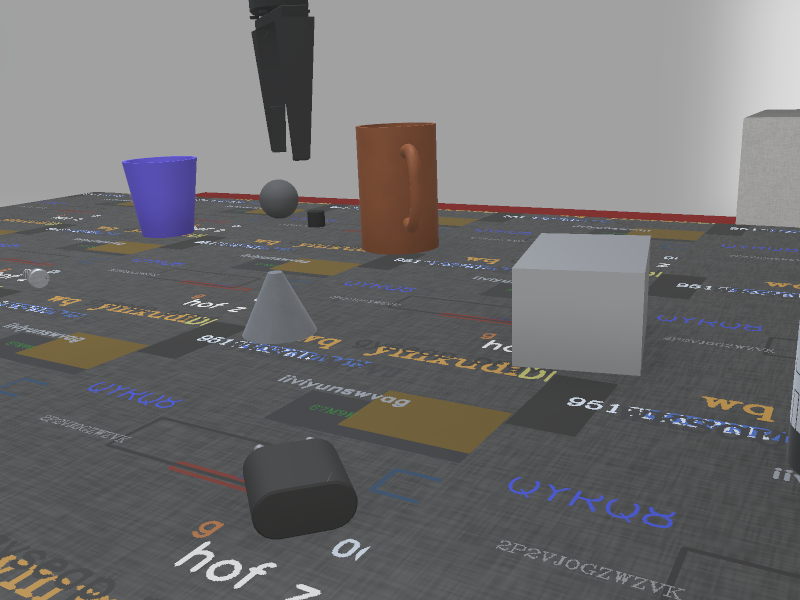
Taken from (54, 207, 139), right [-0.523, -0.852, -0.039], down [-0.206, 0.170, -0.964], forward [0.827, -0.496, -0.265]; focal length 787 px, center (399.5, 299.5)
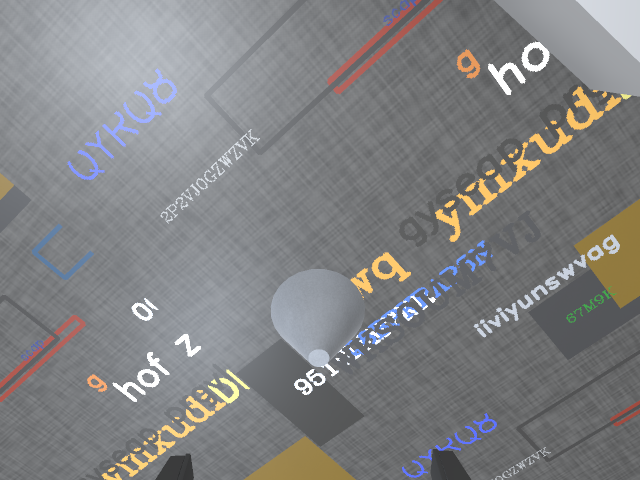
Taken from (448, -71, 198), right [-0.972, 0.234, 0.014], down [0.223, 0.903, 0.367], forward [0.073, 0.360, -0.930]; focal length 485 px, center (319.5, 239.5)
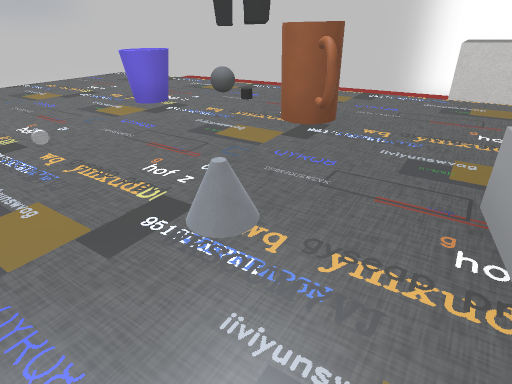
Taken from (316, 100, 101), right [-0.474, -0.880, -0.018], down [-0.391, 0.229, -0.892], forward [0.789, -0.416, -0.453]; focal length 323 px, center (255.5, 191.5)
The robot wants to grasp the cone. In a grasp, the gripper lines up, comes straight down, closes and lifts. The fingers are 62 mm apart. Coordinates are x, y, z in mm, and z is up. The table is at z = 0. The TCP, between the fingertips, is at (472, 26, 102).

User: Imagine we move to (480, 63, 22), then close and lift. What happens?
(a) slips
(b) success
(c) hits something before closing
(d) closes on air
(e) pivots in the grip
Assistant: d

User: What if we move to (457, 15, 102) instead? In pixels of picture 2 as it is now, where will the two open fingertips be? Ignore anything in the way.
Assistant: (233, 422) and (481, 418)

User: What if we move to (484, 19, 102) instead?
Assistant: (137, 454) and (379, 449)

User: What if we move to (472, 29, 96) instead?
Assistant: (201, 454) and (427, 450)

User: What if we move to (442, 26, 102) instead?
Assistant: (303, 443) and (546, 438)

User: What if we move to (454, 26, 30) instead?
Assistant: (277, 311) and (434, 308)
